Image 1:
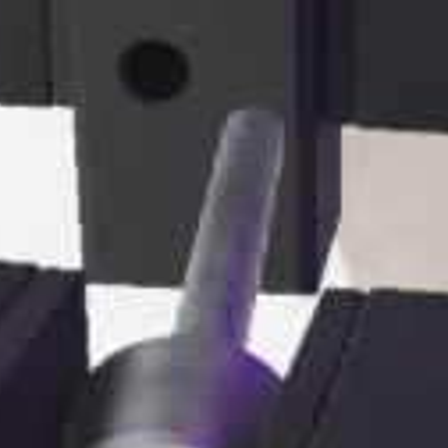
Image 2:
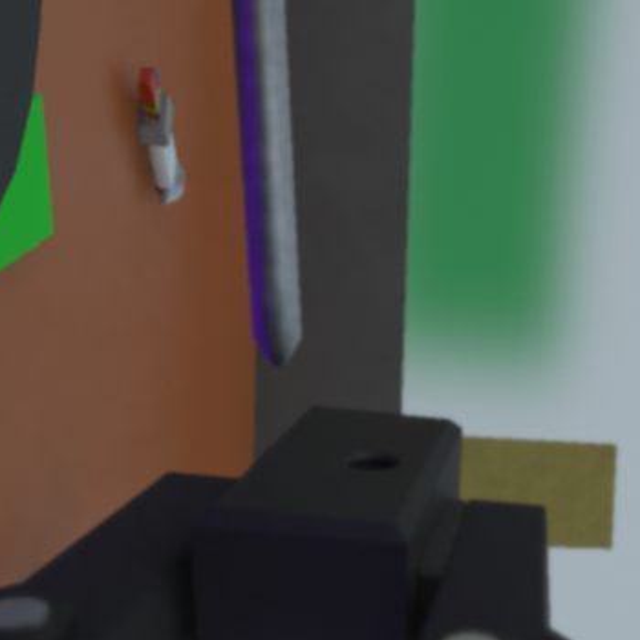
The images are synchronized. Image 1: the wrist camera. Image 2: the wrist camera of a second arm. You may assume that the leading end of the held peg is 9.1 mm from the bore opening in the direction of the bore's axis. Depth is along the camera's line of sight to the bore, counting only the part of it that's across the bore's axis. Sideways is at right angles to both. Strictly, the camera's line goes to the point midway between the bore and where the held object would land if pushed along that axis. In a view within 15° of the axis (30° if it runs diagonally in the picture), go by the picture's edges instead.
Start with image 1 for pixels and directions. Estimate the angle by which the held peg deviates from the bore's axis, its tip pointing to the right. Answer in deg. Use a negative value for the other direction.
-5
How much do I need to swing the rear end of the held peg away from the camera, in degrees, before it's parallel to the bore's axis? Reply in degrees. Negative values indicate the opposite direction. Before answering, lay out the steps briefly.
If it were straight, the held peg would be seen about 23° from end-on
It's seen about 26° from end-on
Its rear end leans 26 - 23 = 3° further from the camera, so its tip points nearer to the camera
Final answer: -3
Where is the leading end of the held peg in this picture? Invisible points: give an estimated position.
[258, 118]
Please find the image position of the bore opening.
[155, 73]
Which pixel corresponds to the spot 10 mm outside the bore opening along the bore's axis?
[128, 121]
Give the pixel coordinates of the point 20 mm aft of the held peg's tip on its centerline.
[228, 253]
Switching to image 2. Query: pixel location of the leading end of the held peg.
[278, 364]
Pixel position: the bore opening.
[372, 461]
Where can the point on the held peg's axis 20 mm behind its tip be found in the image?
[265, 144]
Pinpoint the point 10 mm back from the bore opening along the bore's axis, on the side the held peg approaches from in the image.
[373, 363]
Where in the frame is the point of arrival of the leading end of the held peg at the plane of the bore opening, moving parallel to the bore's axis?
[280, 454]
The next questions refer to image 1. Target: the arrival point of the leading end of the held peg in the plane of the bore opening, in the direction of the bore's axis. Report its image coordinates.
[276, 75]
